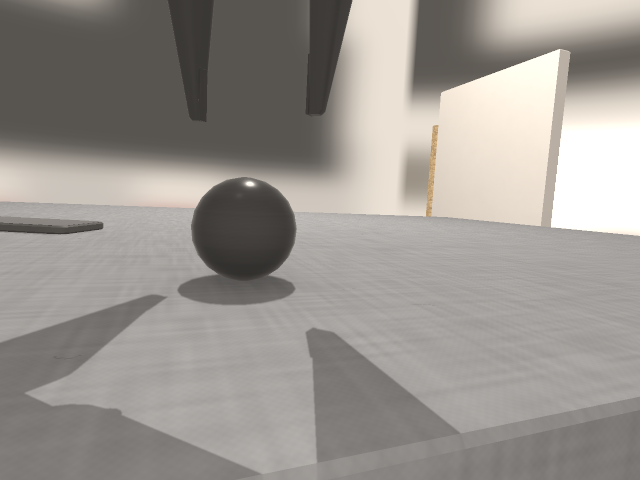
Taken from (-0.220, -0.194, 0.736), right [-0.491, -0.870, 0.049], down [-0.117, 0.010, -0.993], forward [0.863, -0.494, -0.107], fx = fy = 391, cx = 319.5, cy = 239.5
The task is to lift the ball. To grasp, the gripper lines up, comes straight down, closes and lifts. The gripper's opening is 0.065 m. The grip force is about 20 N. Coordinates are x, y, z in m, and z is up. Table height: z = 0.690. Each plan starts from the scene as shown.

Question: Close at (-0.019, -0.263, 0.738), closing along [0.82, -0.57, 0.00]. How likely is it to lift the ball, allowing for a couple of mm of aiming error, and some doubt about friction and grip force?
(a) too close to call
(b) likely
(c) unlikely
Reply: c

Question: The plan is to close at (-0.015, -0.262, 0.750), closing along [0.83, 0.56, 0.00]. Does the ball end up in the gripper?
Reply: No
